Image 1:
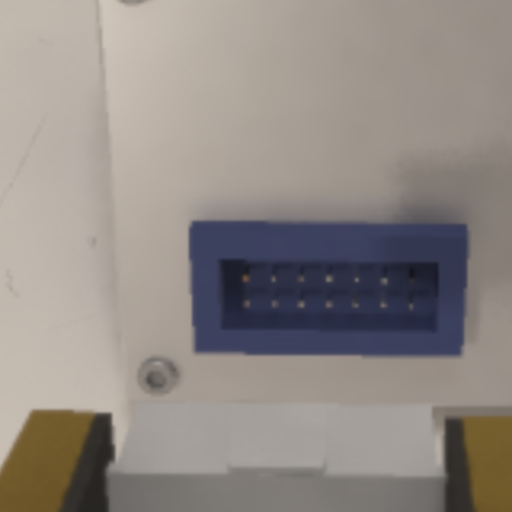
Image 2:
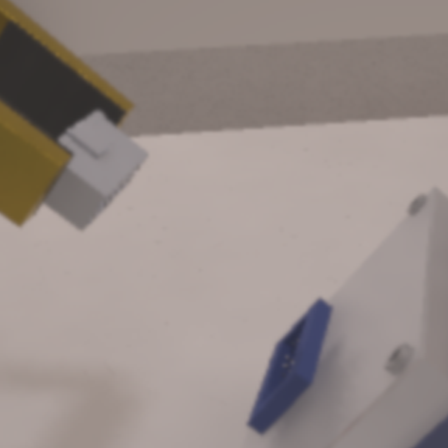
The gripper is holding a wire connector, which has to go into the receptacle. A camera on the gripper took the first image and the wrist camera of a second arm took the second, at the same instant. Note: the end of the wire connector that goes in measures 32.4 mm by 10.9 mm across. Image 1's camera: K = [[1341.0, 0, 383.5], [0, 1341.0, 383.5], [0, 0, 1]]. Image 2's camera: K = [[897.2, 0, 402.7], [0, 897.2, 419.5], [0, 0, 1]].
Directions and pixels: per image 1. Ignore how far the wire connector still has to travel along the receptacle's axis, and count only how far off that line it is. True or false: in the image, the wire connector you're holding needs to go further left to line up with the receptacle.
False

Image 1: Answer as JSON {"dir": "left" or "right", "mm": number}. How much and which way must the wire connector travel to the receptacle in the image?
{"dir": "right", "mm": 4}

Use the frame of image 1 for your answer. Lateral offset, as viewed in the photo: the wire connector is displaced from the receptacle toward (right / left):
Left

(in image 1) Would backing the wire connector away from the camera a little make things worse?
No

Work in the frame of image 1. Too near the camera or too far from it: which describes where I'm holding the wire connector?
Too near the camera.
